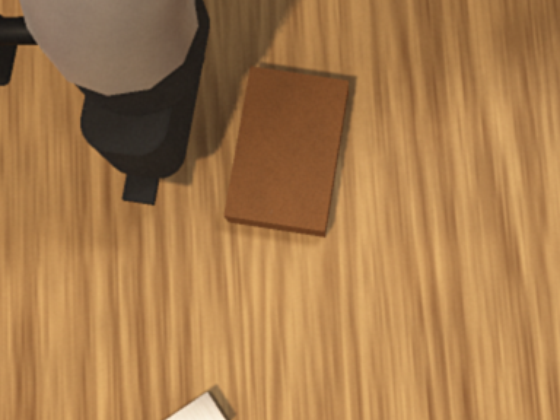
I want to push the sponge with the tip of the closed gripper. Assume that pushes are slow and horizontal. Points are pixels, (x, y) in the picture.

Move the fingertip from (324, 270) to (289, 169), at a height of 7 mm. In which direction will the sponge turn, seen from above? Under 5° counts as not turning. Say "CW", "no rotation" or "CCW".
no rotation

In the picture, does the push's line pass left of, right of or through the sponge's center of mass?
Through it

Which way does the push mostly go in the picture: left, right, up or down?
up
